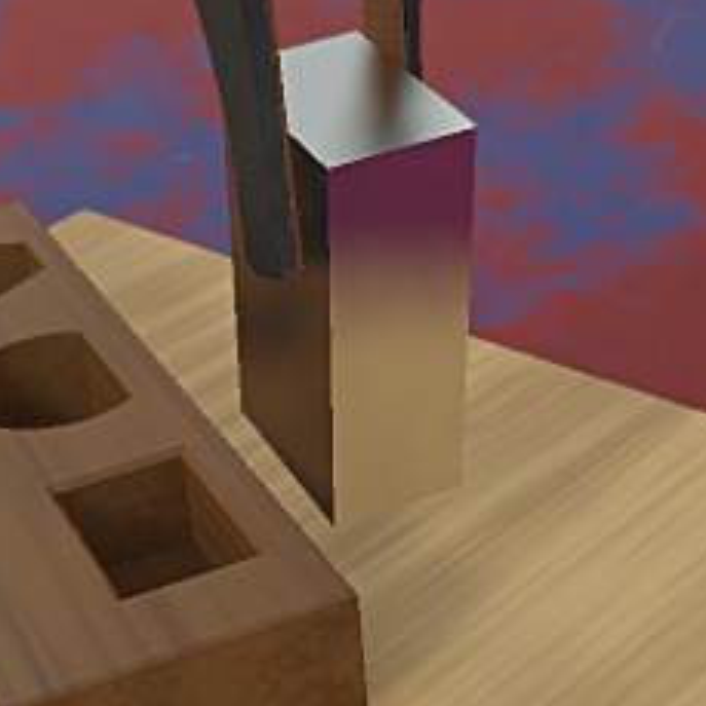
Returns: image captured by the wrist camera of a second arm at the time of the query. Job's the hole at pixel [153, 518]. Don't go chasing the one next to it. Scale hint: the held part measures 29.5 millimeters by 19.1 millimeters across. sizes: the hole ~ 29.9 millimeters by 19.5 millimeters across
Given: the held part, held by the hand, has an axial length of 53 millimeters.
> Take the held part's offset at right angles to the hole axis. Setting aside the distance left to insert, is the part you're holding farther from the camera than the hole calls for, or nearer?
Farther

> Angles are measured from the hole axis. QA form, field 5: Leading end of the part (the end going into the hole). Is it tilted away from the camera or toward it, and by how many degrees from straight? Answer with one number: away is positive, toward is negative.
7°

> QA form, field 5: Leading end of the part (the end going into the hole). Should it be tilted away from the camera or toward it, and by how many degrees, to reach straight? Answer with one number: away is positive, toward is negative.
-7°

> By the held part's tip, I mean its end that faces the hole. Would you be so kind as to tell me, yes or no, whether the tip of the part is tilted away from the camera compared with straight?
Yes

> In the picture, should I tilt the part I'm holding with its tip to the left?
No

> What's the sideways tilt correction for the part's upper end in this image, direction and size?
Left, 3°

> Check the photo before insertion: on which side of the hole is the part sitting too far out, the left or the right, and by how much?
The right, 28 mm

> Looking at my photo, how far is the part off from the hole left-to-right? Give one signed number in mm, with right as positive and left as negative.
+28 mm

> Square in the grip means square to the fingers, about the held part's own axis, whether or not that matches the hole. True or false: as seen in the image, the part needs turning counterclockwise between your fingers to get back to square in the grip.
True
